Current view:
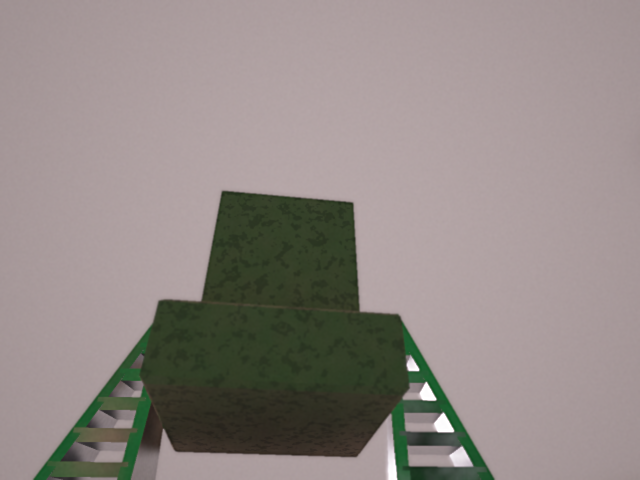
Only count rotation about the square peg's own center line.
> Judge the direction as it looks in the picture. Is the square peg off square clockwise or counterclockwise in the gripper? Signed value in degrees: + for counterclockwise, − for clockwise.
-8.9
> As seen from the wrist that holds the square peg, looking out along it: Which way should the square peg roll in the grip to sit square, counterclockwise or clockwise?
Counterclockwise
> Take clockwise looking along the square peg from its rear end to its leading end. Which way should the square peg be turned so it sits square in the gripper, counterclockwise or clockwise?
Counterclockwise
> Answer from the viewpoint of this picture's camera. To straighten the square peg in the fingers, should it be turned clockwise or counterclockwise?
Counterclockwise
